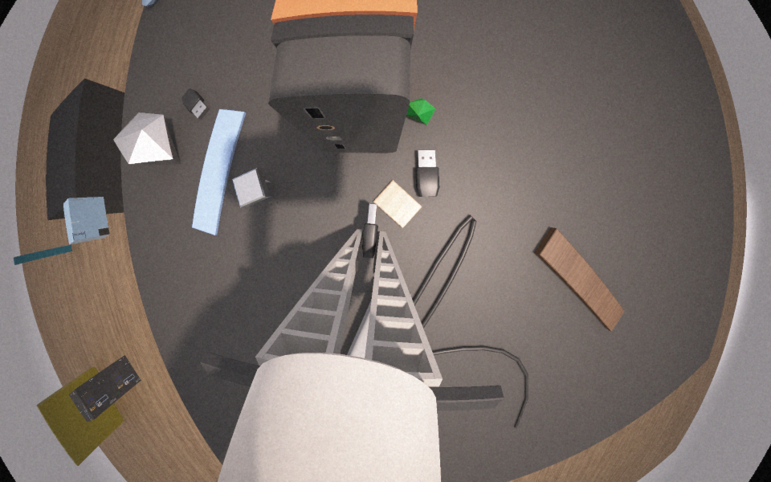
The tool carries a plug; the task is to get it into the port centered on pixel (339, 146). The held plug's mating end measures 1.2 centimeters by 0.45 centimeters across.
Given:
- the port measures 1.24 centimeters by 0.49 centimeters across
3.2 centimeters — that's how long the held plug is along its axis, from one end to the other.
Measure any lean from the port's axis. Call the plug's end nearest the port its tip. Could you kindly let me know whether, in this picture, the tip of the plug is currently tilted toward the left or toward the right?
The tip is tilted toward the right.

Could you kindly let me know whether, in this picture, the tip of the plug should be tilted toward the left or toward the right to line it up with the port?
The tip should be tilted toward the left.

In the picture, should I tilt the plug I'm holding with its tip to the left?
Yes

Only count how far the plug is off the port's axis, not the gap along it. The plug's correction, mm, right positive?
-21.6 mm

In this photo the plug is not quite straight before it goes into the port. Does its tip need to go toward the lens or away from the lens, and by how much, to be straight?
Toward the lens, 6°
